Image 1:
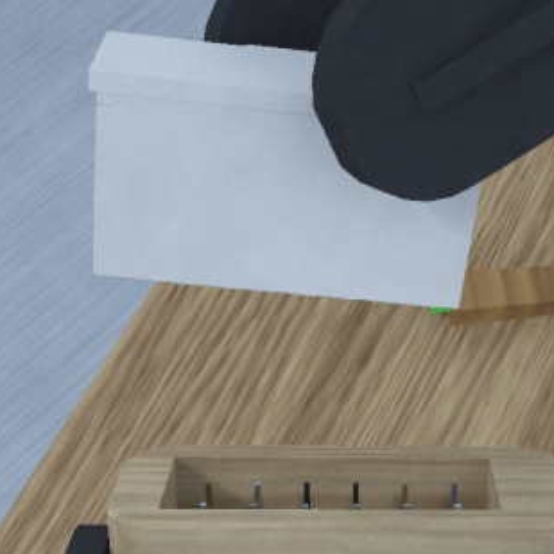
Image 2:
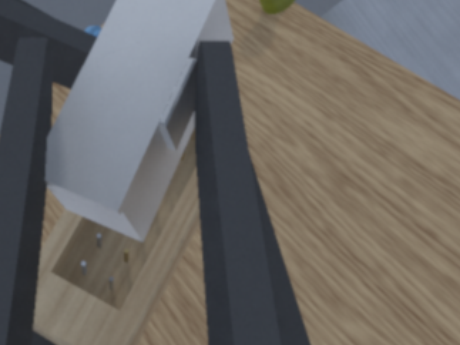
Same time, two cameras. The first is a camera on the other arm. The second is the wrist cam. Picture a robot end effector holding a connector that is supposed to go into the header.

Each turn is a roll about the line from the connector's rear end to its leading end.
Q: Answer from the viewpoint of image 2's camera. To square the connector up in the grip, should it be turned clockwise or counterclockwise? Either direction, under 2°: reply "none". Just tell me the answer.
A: Counterclockwise

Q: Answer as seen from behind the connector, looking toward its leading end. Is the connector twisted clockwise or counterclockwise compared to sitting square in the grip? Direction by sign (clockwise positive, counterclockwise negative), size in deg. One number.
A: 24
